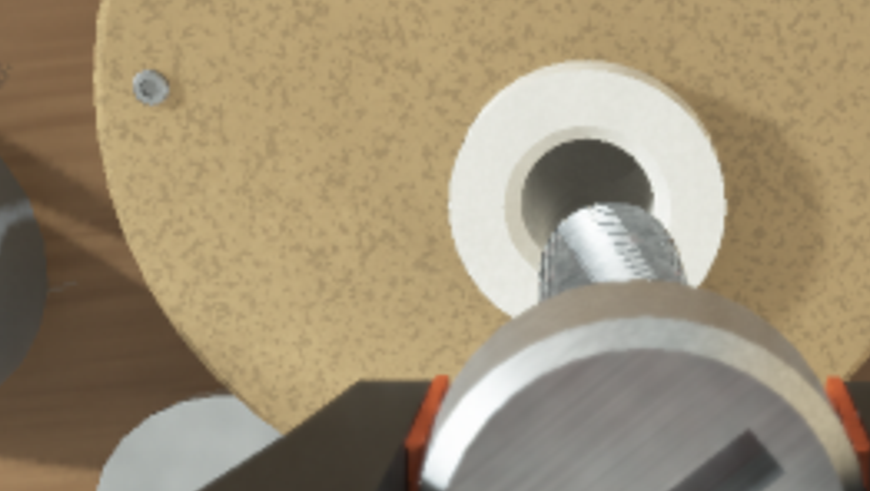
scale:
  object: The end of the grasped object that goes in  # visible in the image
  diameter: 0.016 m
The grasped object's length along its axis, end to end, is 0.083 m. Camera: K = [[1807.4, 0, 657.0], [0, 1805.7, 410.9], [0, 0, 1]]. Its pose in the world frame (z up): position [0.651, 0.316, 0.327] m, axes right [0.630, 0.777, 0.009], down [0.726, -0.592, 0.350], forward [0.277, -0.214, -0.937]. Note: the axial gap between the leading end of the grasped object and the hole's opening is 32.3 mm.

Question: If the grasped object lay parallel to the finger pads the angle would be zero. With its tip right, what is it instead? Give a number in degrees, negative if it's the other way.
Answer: -2
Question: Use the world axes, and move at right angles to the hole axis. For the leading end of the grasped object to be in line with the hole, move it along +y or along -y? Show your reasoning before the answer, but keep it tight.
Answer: Move right ≈ -3.5 mm, along [0.63, 0.78, 0.00]
Move toward the bottom of the picture ≈ 1.0 mm, along [0.78, -0.63, 0.00]
y: -3.5 × 0.78 + 1.0 × -0.63 = -3.4 mm
So: -y
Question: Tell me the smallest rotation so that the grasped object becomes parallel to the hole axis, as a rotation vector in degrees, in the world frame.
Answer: [4, 1, 0]
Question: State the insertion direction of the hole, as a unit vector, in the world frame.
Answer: [0.00, 0.00, -1.00]
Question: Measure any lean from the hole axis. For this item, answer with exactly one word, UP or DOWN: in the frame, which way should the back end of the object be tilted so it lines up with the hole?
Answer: DOWN
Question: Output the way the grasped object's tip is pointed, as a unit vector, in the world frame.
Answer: [0.02, -0.07, -1.00]
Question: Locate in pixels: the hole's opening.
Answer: x=587, y=208
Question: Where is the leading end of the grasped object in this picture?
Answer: x=611, y=271
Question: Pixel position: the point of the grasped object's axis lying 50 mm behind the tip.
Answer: x=626, y=402
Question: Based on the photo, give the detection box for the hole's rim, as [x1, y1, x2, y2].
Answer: [519, 141, 654, 273]
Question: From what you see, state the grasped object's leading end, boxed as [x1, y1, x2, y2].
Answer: [545, 206, 676, 334]
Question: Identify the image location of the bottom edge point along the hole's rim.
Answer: x=588, y=273
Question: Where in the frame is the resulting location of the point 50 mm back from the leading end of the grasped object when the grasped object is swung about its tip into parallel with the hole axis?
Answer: x=602, y=436
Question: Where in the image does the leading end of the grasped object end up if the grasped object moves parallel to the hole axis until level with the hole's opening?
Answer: x=614, y=200
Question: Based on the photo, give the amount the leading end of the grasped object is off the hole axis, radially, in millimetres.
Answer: 3.7 mm
